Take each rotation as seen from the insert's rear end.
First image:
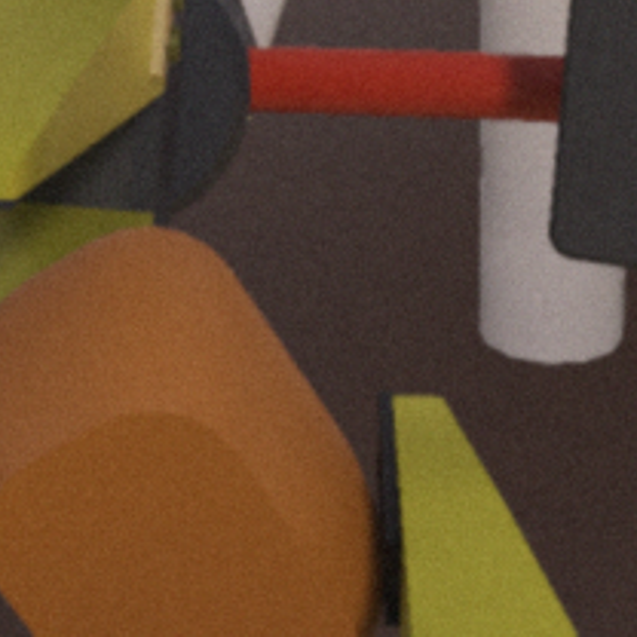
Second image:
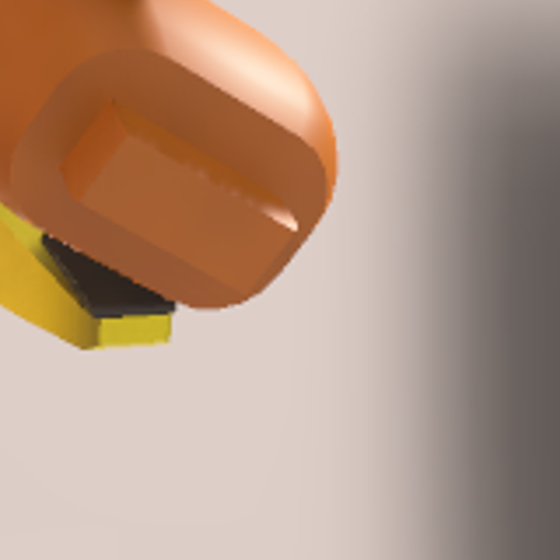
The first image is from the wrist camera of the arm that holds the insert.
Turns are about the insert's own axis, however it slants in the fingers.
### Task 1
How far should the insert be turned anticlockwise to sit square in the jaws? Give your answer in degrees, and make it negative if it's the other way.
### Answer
-31
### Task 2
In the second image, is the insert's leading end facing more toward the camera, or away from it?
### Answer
Toward
